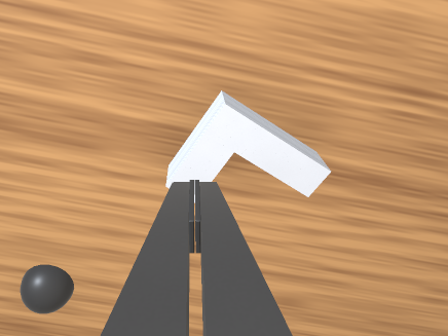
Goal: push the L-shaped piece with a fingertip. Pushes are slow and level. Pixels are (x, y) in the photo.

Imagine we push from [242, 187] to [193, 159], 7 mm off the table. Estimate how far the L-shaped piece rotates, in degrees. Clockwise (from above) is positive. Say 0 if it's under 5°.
26
